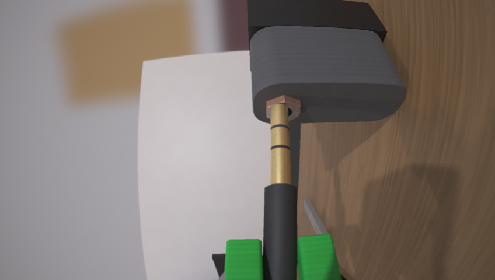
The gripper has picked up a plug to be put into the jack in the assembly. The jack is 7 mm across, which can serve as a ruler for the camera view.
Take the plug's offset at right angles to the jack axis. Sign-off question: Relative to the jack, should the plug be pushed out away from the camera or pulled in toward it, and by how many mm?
Out away from the camera, 4.3 mm
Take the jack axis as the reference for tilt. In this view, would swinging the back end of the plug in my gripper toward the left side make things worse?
Yes
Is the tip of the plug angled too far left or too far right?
Too far right
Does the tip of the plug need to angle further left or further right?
Further left
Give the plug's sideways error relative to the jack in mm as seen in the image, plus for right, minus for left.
-1.4 mm
